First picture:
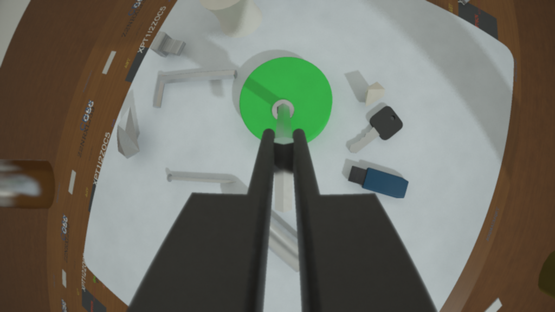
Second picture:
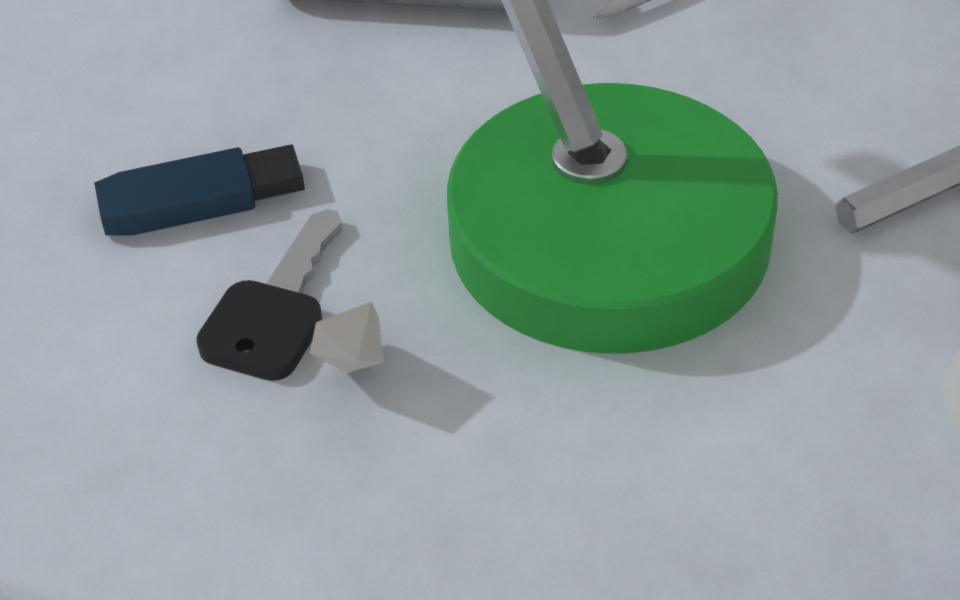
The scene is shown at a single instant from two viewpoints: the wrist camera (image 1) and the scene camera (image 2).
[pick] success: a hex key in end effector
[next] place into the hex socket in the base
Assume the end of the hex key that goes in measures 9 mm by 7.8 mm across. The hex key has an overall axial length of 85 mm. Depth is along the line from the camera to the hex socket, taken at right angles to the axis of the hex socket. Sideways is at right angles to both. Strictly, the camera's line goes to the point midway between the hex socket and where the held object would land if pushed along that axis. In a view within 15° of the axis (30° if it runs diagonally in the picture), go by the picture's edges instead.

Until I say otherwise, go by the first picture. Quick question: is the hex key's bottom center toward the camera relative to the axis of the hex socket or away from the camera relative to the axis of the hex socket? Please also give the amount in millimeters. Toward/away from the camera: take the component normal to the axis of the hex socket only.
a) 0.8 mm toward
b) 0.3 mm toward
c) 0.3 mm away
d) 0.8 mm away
a

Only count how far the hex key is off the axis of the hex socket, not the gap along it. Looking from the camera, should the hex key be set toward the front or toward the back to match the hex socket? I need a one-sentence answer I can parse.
It should be set toward the back.
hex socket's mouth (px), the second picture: (589, 151)
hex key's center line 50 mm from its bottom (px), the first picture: (283, 129)
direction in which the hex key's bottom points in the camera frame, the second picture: [0.39, 0.82, 0.41]
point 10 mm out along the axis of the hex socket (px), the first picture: (280, 106)
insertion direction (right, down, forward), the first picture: [0.17, 0.09, 0.98]
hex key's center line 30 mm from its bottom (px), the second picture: (533, 21)
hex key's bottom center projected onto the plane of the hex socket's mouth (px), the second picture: (584, 152)
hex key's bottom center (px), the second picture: (584, 143)

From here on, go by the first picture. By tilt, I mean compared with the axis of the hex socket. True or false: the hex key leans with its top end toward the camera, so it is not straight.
True

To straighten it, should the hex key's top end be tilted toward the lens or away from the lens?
Away from the lens, 28 degrees.
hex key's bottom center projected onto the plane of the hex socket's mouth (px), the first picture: (284, 110)

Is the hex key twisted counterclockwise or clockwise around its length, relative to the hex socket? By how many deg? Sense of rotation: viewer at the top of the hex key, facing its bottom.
clockwise, 2 degrees

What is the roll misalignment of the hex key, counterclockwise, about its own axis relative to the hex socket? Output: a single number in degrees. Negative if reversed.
-2
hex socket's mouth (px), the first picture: (282, 109)
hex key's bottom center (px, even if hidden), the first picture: (283, 109)

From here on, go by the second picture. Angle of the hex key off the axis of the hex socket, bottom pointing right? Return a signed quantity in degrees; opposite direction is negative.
+22

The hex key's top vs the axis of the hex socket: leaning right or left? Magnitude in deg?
left, 22 degrees
